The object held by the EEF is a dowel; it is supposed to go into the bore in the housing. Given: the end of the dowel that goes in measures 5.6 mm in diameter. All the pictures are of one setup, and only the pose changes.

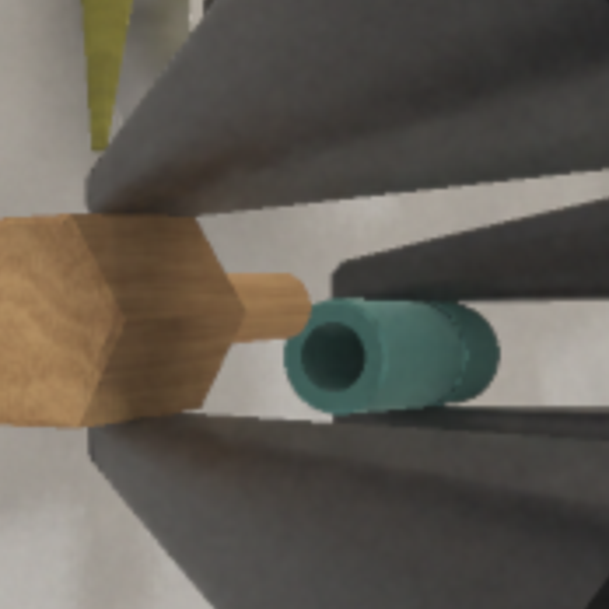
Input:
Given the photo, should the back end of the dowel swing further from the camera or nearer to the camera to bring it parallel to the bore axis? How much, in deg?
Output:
0 deg
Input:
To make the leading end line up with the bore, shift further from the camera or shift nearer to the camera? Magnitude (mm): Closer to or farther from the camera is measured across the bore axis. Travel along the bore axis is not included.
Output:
2.0 mm nearer
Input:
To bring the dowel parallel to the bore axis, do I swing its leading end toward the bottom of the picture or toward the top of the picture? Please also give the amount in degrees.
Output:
2 deg down
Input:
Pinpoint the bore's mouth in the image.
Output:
(332, 357)

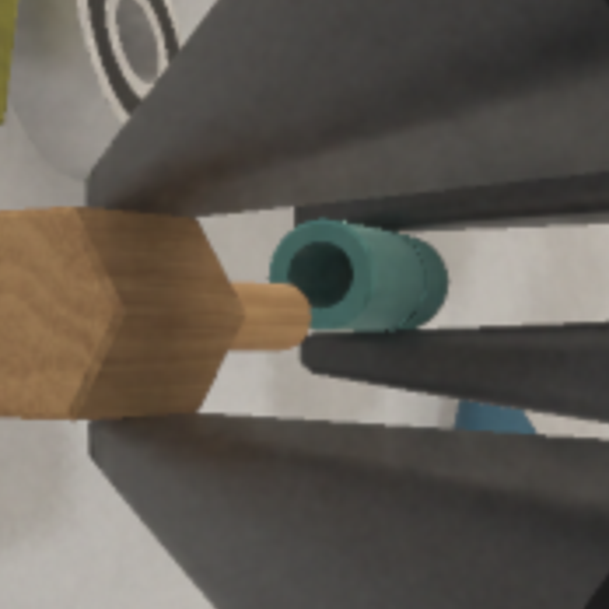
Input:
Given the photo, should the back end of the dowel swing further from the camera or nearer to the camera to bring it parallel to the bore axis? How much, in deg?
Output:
8 deg nearer
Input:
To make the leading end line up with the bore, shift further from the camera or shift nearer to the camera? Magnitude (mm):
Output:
0.0 mm
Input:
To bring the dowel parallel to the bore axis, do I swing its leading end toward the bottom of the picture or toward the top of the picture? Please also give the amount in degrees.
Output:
1 deg down
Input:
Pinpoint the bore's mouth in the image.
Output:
(320, 274)

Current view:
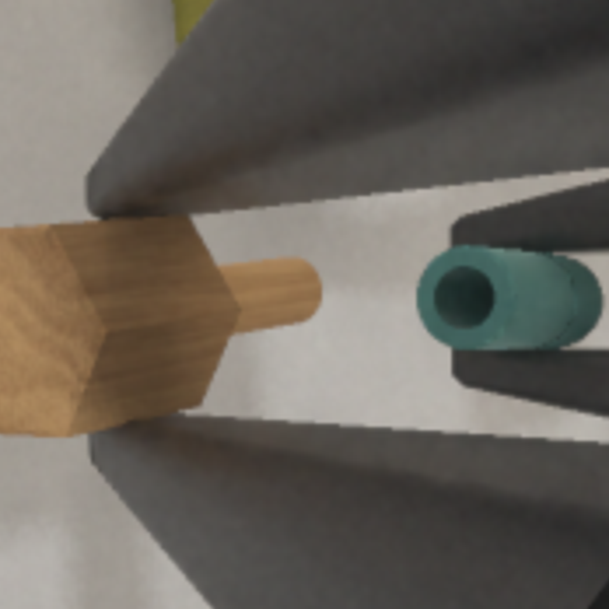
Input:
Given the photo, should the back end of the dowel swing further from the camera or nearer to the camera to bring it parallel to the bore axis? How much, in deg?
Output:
4 deg nearer
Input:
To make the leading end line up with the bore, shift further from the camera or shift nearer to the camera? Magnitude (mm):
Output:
3.8 mm nearer
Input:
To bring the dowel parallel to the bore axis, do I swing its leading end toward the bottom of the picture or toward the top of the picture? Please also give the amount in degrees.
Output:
6 deg down
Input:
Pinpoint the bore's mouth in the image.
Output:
(464, 297)
